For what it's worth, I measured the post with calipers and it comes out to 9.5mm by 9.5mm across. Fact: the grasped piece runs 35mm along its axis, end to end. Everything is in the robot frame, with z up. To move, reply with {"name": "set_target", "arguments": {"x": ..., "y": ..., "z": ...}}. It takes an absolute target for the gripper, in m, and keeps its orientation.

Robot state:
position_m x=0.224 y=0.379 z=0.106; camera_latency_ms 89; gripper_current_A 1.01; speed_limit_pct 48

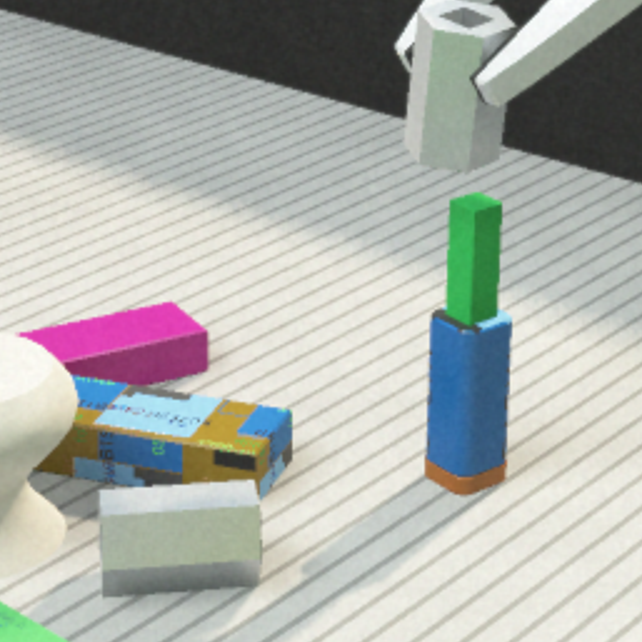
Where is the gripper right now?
x=0.224 y=0.379 z=0.106
